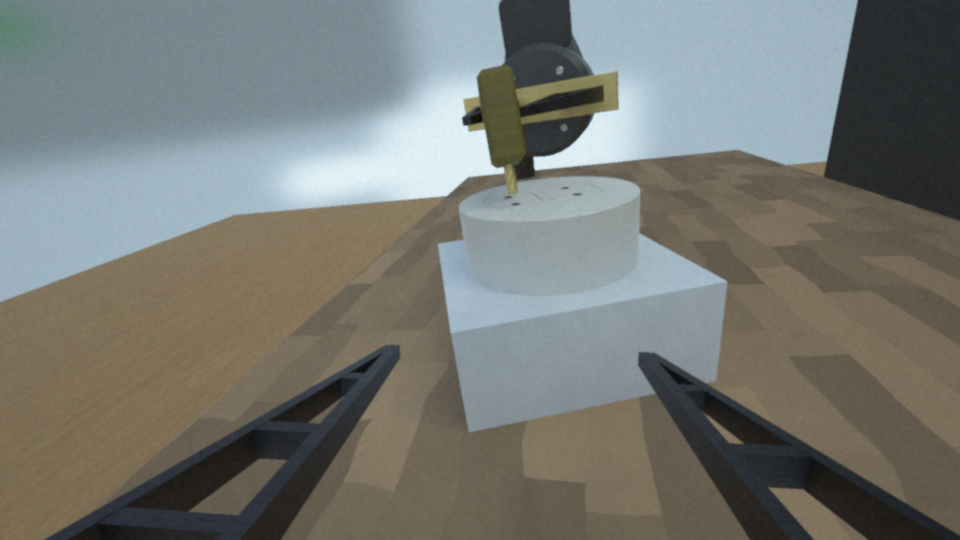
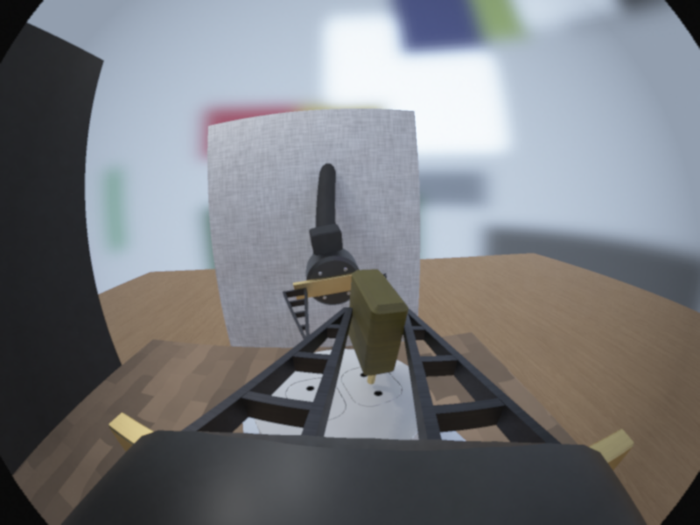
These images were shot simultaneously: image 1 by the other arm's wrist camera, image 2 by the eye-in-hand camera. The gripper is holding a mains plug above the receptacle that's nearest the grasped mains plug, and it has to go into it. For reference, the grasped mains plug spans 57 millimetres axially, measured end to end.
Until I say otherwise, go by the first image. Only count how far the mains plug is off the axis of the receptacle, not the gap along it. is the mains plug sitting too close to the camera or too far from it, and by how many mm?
too close to the camera, 7 mm
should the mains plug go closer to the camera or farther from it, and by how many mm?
farther from the camera, 7 mm
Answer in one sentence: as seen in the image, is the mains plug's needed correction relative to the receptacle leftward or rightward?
Its needed correction is leftward.
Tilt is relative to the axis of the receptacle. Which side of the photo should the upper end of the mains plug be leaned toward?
The right.
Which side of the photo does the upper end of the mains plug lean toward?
The left.
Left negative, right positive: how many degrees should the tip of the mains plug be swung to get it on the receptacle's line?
-4°
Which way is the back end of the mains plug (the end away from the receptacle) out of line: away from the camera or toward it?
Away from the camera
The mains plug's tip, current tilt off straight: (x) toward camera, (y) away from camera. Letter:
x
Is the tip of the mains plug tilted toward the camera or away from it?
toward
